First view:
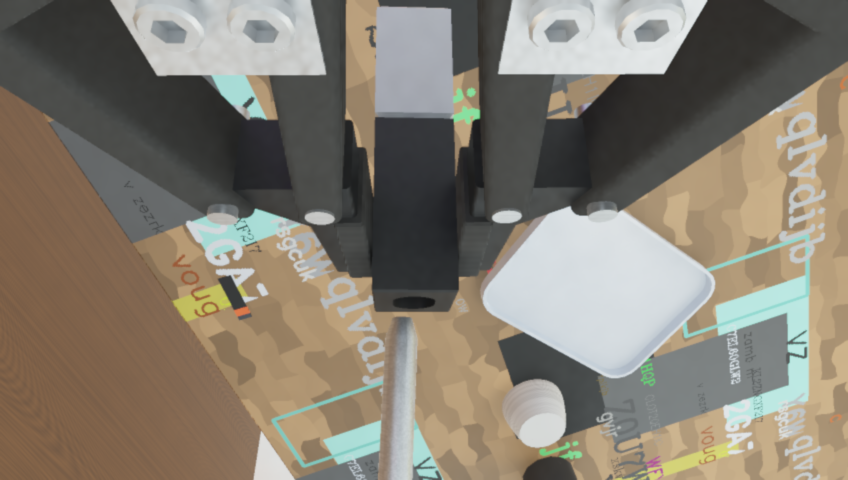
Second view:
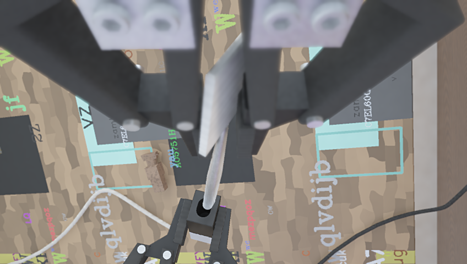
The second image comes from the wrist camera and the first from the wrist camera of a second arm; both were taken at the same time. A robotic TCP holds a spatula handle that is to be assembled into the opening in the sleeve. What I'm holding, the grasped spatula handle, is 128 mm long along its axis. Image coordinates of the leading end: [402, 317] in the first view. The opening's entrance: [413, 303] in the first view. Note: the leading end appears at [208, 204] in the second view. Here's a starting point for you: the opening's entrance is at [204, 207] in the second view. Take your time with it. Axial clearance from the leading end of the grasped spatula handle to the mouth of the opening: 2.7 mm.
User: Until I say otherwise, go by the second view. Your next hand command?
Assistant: Tilt the spatula handle's back end 3.4 degrees left and 3.8 degrees down in the image, pivoting on its leading end. Turn it 15.8 degrees counterclockwise, as seen from its back end. Shift the spatula handle 3 mm left. Then slide it straight in.
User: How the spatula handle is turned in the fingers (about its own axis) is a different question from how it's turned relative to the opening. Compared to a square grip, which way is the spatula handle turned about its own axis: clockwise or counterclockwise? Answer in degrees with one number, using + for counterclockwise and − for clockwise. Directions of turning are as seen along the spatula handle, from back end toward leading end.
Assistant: -30.7
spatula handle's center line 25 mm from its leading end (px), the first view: [396, 450]
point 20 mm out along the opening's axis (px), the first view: [414, 407]
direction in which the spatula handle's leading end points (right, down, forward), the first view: [0.04, -0.97, 0.24]
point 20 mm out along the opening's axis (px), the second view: [203, 198]
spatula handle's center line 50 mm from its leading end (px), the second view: [215, 169]
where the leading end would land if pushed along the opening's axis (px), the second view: [208, 206]
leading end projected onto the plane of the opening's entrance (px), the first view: [402, 304]
